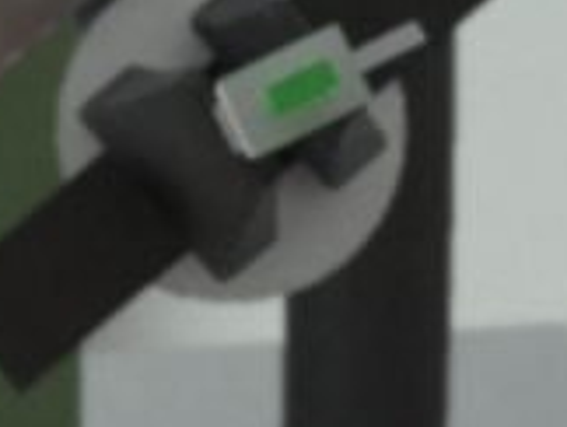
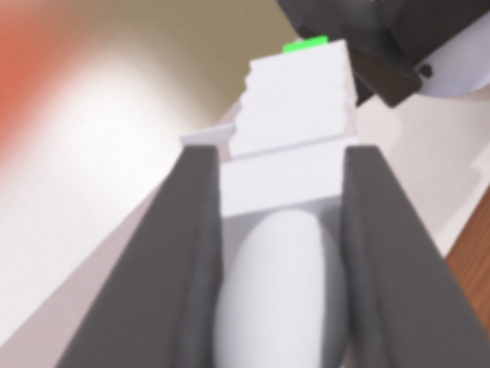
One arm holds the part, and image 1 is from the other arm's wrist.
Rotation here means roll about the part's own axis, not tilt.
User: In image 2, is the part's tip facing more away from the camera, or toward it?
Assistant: away
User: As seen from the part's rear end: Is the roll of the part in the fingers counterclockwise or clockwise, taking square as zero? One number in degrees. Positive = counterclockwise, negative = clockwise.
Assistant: 14
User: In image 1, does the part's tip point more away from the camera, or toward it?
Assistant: toward
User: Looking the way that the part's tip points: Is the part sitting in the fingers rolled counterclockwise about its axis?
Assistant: yes
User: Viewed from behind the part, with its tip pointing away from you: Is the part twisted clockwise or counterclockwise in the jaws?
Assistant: counterclockwise
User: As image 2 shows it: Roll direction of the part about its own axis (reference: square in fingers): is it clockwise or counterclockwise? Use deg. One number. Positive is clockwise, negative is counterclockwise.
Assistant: -14
